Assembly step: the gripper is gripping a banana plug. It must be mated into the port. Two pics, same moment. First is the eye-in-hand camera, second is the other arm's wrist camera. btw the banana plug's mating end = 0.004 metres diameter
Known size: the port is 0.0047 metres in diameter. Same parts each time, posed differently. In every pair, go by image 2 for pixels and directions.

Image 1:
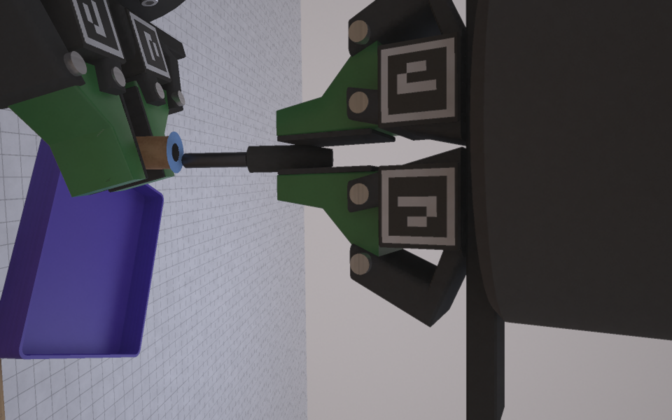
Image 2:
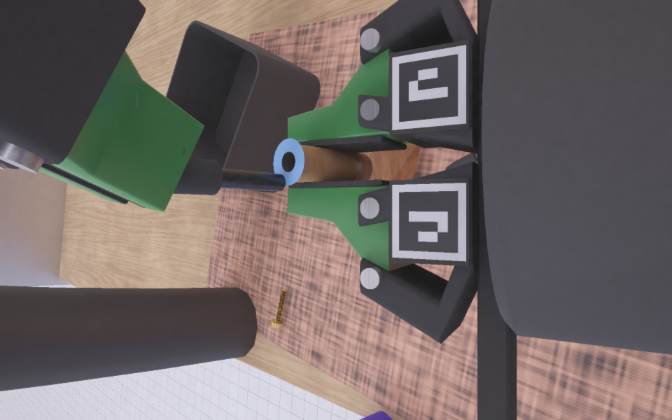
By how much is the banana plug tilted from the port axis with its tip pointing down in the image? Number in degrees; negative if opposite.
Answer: 0.7
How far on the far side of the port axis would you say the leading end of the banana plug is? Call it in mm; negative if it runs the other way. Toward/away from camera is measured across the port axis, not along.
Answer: 2
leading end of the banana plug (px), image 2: (281, 182)
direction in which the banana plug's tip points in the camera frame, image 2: [0.68, 0.01, 0.74]

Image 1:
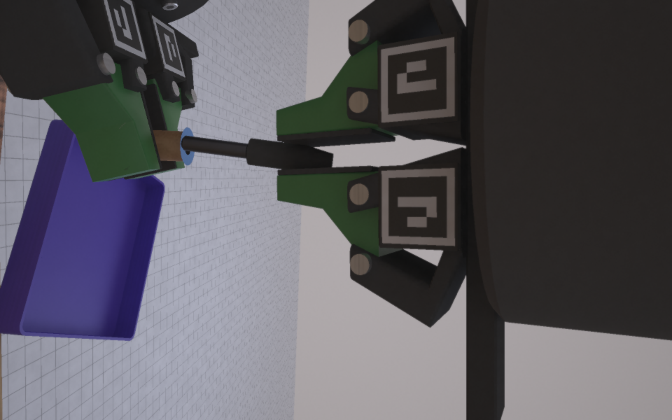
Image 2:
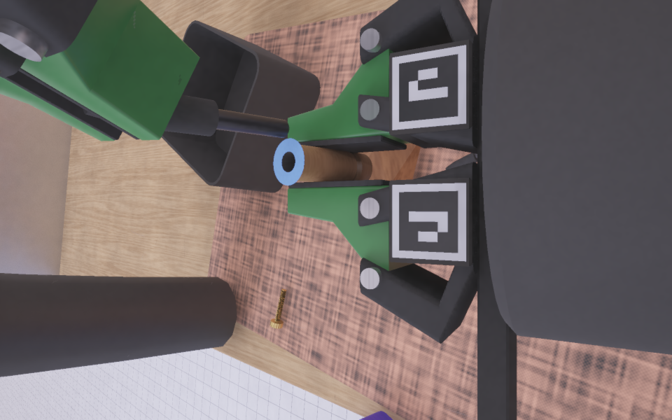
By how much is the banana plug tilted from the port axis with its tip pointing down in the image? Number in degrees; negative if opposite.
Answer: -0.9
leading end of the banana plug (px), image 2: (285, 129)
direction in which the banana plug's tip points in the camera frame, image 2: [0.74, 0.00, 0.67]

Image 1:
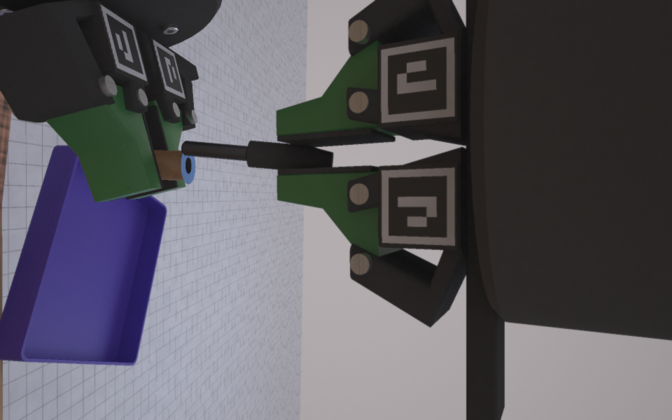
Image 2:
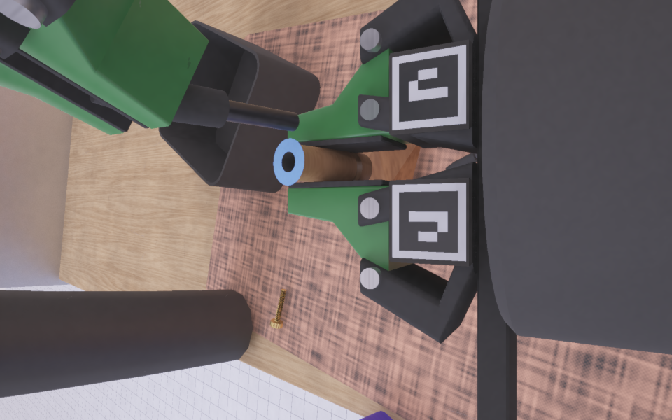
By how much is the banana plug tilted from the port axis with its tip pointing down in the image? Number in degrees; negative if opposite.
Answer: -0.5
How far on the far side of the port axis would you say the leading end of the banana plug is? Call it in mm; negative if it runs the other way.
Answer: -3
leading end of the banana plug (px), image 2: (295, 122)
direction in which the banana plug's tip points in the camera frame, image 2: [0.73, 0.00, 0.68]
